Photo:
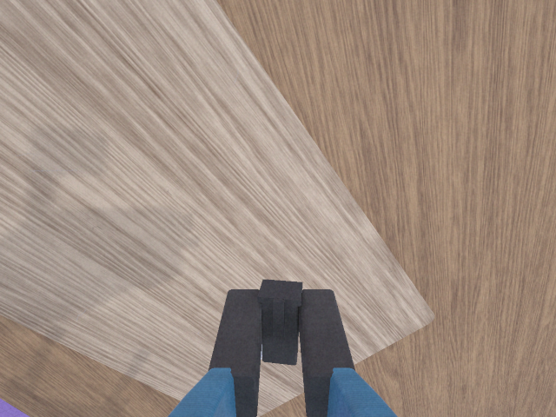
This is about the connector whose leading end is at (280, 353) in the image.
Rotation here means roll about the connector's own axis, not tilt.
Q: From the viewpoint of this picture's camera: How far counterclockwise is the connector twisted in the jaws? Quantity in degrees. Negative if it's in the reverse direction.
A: -7.8
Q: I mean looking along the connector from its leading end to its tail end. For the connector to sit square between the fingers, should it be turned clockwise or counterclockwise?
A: Clockwise
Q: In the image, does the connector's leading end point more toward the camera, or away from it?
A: Away
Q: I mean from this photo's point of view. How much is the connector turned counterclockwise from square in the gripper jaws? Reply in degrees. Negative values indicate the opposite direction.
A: -7.8
